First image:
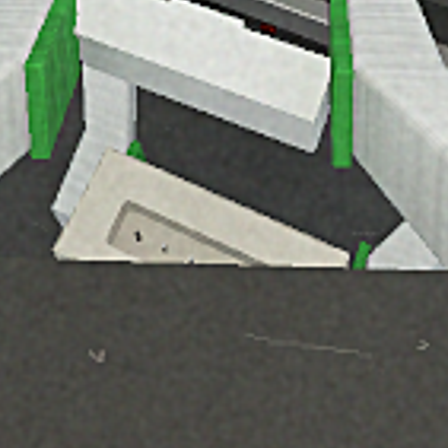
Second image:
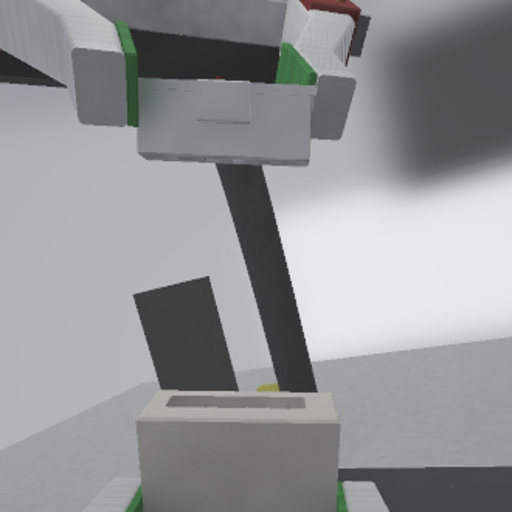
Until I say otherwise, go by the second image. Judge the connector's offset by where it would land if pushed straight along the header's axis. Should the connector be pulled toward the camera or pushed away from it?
pushed
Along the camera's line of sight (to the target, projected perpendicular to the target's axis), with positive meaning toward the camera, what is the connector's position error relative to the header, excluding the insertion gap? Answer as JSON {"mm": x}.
{"mm": 8.2}
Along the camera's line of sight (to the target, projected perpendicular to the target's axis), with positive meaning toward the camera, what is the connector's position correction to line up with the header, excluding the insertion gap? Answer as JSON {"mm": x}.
{"mm": -8.2}
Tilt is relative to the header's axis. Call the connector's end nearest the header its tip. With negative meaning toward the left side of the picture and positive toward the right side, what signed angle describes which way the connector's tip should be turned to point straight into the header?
+2°
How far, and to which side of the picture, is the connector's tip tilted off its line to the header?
2° to the left
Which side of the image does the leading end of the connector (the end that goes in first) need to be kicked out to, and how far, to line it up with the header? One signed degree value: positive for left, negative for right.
-2°
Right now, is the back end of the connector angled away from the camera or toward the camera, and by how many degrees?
Away from the camera, 5 degrees
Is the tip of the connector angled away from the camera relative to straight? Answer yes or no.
no
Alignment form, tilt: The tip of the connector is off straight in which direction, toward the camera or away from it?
The tip is off straight by 5° toward the camera.
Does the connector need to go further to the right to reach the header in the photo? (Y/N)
Y
